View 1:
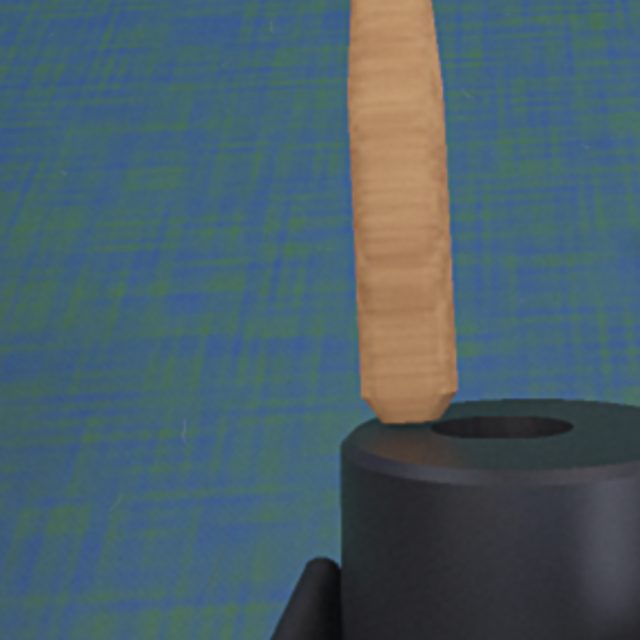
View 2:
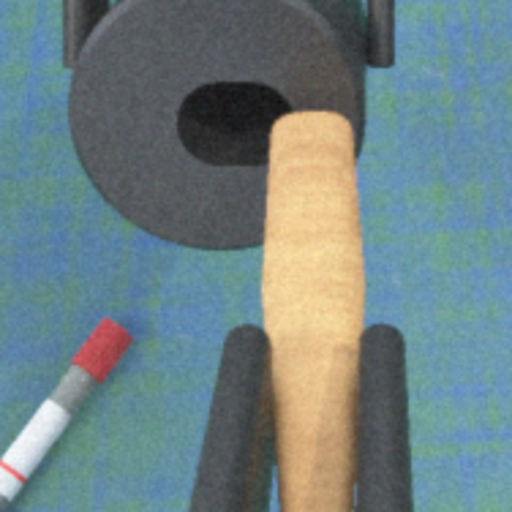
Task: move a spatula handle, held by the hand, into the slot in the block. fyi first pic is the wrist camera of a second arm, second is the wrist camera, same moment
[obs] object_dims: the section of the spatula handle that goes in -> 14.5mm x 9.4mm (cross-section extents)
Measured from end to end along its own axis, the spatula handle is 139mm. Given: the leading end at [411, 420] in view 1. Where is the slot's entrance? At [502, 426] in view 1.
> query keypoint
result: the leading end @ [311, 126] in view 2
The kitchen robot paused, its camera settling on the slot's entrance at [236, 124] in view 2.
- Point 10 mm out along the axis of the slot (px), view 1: [502, 361]
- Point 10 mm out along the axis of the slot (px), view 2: [229, 146]
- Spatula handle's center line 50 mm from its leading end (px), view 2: [313, 289]
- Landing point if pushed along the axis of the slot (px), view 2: [312, 123]
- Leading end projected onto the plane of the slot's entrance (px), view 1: [411, 427]

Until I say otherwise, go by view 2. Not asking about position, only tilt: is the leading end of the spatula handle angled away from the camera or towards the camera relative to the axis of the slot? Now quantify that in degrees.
Towards, 4 deg

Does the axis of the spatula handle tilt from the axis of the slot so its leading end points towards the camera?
Yes

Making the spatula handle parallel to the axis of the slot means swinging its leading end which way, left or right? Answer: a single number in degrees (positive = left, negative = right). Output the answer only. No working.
-4

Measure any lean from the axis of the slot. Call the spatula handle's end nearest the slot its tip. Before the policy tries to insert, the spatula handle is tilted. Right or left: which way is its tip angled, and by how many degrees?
Left, 4 degrees

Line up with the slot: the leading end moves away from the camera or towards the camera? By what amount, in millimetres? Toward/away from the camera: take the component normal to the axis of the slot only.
Away, 3.0 mm

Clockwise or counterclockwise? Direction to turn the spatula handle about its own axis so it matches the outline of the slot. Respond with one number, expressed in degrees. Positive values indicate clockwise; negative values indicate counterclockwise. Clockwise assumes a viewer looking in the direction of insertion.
0

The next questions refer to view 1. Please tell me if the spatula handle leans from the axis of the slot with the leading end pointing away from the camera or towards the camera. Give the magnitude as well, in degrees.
Towards, 5 deg

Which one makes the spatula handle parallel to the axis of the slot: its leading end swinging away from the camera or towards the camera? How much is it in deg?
Away, 5 deg
